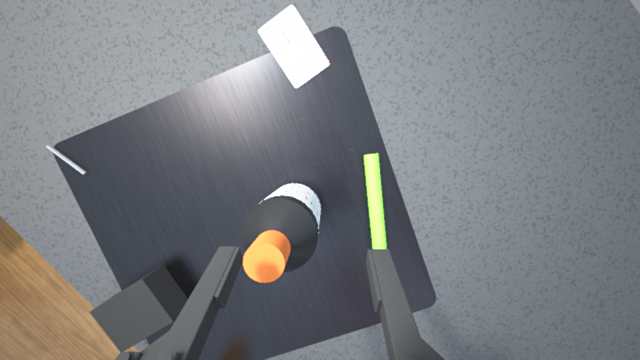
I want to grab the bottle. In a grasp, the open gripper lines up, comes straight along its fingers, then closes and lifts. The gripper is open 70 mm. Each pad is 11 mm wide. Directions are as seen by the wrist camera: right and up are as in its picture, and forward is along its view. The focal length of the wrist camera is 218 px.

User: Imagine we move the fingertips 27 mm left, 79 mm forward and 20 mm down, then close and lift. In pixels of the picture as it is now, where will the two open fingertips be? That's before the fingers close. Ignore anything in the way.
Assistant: (243, 246) and (318, 247)

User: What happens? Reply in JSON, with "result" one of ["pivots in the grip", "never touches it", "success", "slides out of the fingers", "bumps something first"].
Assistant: {"result": "success"}

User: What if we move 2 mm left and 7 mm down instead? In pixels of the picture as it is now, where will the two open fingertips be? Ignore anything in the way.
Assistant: (239, 265) and (363, 267)

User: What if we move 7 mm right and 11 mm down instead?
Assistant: (253, 272) and (378, 275)

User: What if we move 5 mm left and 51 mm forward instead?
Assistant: (258, 231) and (346, 232)

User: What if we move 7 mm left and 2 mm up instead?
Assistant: (229, 248) and (353, 250)

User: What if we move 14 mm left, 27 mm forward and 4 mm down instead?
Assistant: (235, 245) and (337, 247)

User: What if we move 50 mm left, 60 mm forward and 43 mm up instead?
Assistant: (208, 177) and (291, 178)

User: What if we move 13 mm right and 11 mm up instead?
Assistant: (264, 234) and (390, 235)

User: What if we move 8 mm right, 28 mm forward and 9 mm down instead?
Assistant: (268, 252) and (369, 254)
